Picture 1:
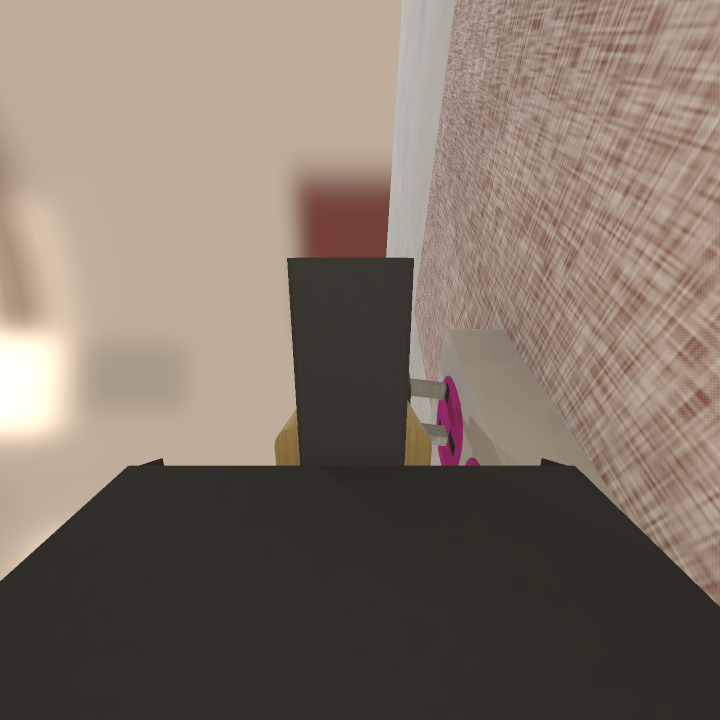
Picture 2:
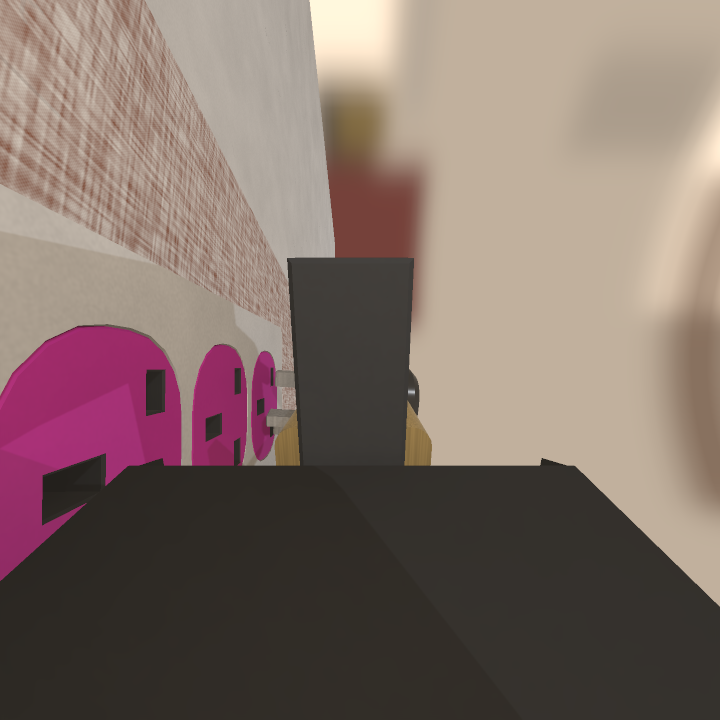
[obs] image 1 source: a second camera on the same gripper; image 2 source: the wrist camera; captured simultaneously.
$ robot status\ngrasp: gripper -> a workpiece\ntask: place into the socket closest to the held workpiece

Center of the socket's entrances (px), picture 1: (447, 428)
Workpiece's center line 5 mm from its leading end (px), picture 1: (431, 423)
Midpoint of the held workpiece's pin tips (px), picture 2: (271, 410)
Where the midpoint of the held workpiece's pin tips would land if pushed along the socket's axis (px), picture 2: (265, 410)
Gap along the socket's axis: 0.0021 m
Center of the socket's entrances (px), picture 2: (266, 404)
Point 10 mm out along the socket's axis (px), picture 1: (423, 428)

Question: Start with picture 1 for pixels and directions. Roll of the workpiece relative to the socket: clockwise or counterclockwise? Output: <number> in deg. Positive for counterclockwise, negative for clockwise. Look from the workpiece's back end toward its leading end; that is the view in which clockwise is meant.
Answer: 13.0
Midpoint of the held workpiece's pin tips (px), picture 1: (443, 425)
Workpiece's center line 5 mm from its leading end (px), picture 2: (283, 410)
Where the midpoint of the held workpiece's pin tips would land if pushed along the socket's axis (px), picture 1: (448, 425)

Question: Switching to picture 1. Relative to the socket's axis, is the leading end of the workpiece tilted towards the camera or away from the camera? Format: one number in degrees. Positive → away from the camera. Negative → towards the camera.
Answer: -0.8

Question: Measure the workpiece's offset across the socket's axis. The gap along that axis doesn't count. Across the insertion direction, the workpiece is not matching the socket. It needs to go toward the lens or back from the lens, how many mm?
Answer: Back from the lens, 2.0 mm.

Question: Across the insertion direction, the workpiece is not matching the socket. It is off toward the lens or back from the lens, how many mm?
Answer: Toward the lens, 2.0 mm.
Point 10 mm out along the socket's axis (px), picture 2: (290, 404)
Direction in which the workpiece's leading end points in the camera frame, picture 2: [-0.99, -0.07, -0.10]

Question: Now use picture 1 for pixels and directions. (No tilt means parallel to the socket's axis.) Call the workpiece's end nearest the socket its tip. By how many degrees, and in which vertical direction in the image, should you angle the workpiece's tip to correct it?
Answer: 6.5° up

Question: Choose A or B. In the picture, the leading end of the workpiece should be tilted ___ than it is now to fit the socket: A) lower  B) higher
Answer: B
